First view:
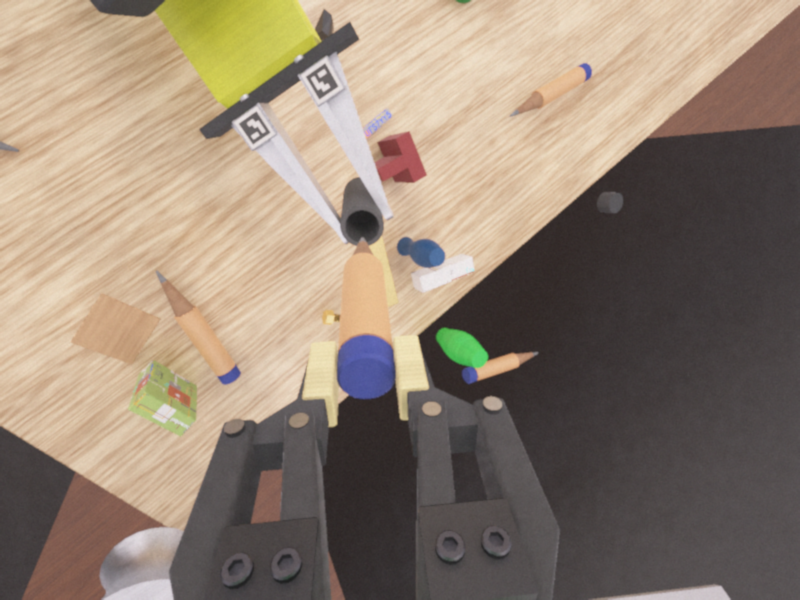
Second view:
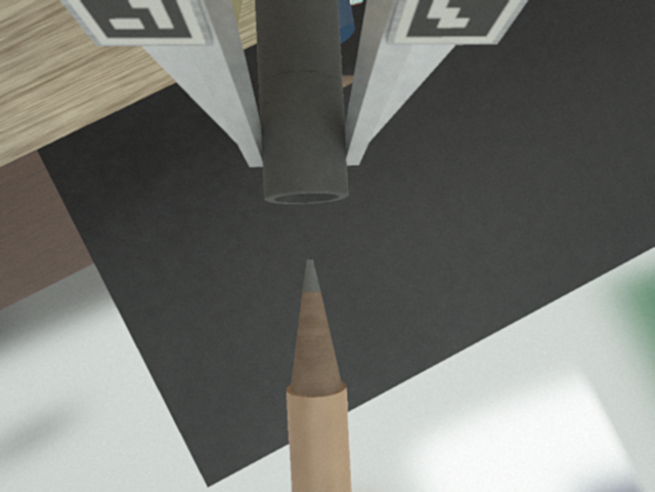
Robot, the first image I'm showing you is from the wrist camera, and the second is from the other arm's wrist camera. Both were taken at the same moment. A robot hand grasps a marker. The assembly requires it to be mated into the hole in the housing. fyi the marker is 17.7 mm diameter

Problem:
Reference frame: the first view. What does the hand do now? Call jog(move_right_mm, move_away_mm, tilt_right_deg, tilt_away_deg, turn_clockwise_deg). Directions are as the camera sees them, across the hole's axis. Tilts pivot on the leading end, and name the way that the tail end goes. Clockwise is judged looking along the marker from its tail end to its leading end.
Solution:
jog(0.0, 0.0, 0, 0, 0)
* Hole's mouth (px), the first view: [362, 226]
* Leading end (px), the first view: [362, 239]
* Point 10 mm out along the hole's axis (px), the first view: [362, 233]
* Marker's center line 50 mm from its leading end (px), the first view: [363, 284]
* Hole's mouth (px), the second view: [306, 198]
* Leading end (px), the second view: [309, 259]
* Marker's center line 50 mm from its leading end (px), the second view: [318, 429]
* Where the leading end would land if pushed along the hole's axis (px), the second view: [306, 198]
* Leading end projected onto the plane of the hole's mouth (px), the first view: [362, 226]

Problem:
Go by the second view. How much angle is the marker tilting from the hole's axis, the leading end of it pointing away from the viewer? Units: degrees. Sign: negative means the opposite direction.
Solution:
0

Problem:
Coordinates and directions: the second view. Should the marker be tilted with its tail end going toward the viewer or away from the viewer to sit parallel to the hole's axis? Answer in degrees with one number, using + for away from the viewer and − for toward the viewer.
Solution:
0
